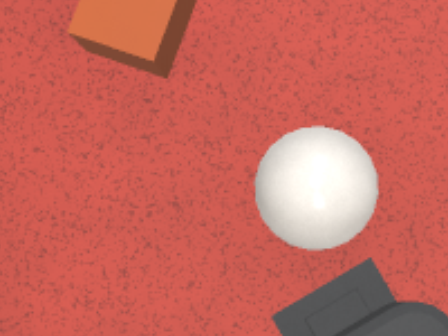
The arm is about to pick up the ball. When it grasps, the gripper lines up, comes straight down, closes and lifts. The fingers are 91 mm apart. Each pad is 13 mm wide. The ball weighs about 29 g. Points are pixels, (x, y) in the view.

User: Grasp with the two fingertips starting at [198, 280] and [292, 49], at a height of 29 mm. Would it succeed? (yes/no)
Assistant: no
